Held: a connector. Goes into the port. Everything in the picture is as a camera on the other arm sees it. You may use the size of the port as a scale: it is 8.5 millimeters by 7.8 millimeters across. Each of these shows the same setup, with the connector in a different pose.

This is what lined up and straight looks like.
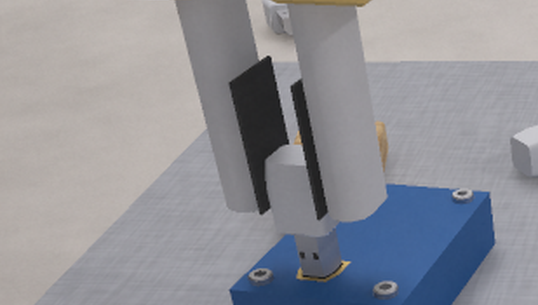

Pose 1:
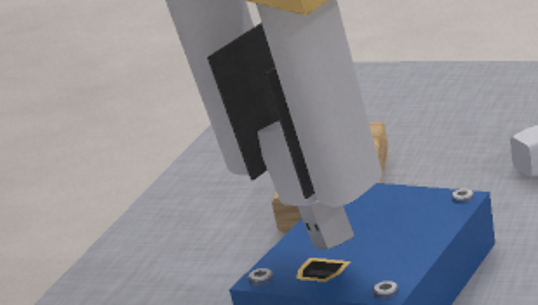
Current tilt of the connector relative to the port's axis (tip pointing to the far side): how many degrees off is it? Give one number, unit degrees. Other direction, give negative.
-11
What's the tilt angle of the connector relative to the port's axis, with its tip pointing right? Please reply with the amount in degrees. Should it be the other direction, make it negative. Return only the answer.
10

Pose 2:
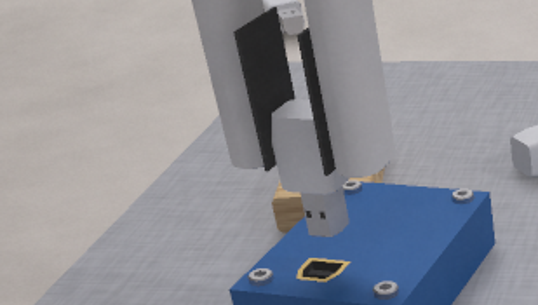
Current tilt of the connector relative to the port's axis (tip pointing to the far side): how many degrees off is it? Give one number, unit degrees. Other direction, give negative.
0
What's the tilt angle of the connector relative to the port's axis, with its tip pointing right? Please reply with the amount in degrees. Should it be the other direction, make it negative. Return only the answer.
0

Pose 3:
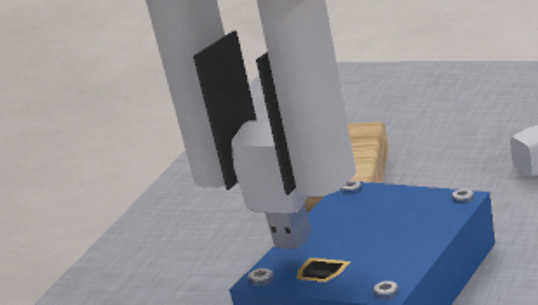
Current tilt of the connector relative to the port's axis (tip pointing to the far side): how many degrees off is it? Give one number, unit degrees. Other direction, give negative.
8
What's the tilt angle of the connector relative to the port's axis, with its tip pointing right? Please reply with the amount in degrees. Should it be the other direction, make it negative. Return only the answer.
2

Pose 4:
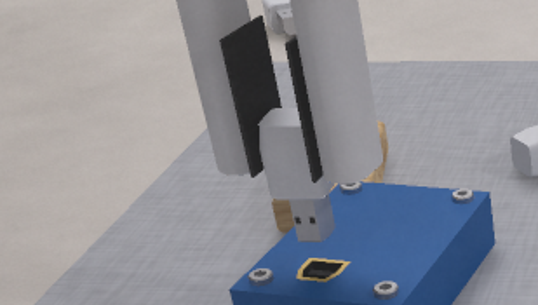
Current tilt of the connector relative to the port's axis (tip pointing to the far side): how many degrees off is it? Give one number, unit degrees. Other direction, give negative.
0
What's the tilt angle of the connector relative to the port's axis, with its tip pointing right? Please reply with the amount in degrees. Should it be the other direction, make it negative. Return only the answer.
0

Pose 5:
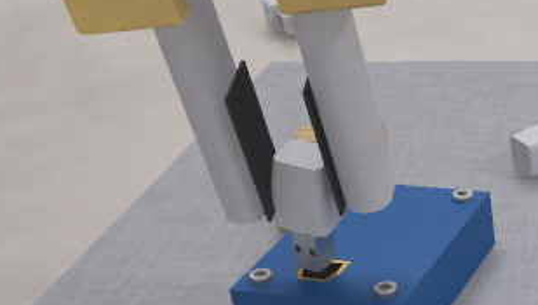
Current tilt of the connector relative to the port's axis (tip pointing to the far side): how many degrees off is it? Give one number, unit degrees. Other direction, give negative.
9
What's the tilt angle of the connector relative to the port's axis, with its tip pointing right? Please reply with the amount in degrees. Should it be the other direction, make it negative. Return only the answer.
-6

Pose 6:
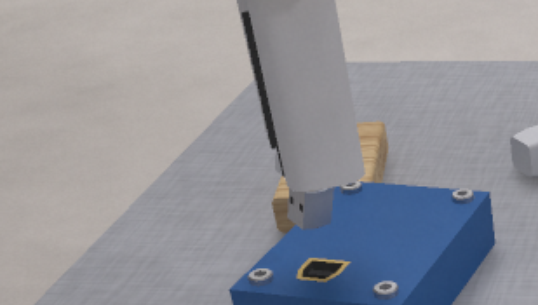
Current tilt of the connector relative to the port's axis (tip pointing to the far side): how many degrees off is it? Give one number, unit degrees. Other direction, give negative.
9
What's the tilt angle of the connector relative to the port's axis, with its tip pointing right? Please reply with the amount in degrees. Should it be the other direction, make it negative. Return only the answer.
-13
